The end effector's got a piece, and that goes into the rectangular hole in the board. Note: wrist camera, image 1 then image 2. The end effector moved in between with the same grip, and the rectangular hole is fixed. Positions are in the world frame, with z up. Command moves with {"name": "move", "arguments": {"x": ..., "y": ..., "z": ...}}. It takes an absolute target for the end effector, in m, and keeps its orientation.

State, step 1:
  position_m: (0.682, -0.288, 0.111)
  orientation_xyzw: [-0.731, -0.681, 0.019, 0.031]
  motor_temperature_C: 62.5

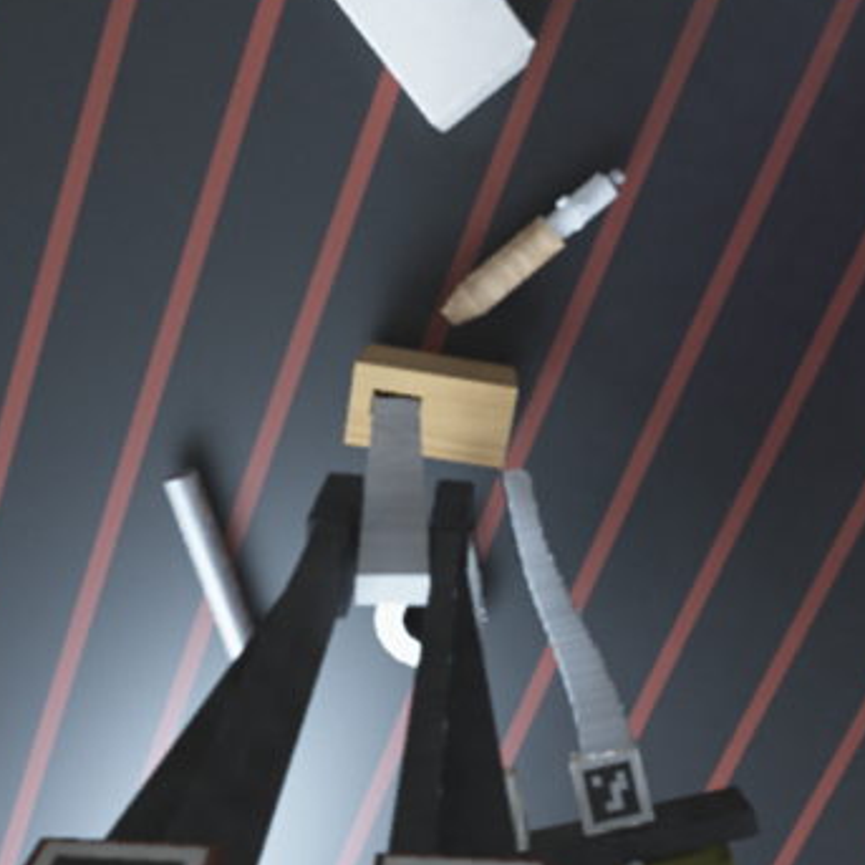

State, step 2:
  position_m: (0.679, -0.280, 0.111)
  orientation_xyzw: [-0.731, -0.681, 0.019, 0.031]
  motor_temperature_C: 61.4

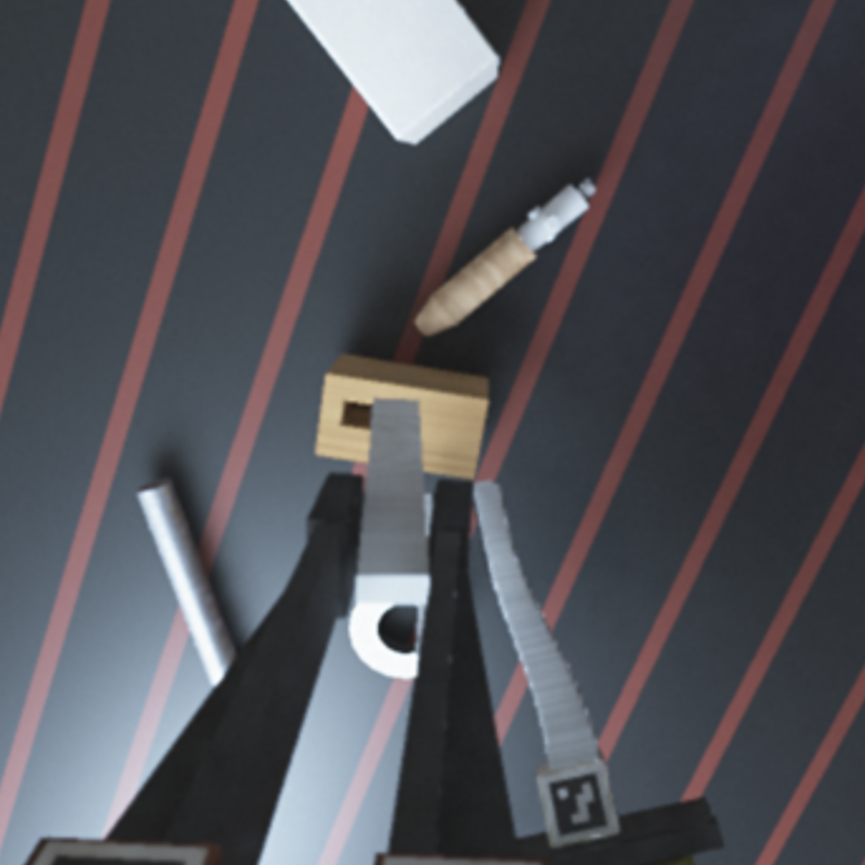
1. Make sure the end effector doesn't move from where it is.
{"name": "move", "arguments": {"x": 0.679, "y": -0.280, "z": 0.111}}
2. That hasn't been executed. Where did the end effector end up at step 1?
(0.682, -0.288, 0.111)
